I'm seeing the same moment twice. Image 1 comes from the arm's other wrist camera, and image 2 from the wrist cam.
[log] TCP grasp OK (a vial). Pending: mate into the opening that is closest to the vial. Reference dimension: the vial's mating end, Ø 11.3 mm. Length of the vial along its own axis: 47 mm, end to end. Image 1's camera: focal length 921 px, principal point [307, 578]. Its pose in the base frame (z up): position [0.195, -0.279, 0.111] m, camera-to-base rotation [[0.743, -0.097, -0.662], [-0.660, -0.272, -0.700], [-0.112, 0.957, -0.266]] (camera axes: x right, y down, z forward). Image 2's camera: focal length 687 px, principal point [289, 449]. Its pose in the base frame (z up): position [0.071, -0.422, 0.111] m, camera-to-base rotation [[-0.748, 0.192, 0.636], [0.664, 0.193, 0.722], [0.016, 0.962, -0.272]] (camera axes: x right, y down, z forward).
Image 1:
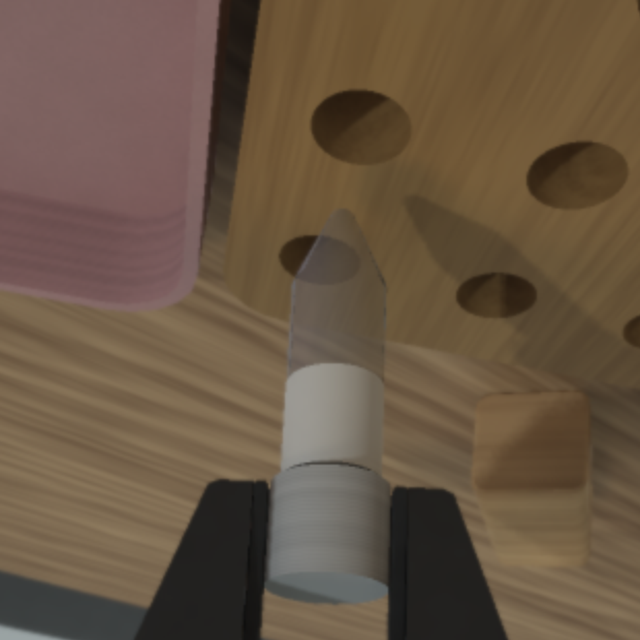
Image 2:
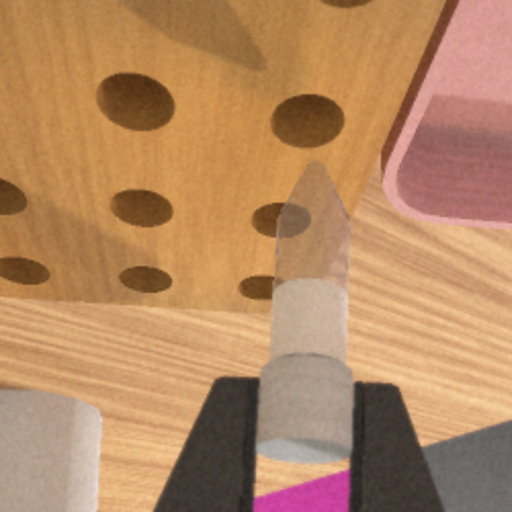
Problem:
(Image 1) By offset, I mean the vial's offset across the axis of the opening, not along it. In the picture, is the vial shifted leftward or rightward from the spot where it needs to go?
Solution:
It's shifted leftward.
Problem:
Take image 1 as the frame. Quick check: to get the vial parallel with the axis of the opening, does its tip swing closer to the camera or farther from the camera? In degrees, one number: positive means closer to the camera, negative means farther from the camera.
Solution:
0
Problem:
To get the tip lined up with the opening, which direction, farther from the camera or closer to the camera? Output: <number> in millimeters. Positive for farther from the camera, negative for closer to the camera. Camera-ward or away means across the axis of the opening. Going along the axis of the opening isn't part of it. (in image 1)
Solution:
-2.6
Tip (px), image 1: [342, 216]
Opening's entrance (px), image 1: [360, 129]
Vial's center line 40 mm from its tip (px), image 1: [328, 526]
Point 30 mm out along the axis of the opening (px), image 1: [335, 347]
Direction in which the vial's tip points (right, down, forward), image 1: [0.05, -0.96, 0.27]
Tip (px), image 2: [316, 166]
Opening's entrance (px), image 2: [307, 122]
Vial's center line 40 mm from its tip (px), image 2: [305, 403]
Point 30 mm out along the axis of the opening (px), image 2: [312, 283]
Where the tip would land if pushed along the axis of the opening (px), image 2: [314, 111]
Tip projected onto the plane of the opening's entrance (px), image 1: [351, 143]
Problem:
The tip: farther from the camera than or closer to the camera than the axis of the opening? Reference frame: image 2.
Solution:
Closer
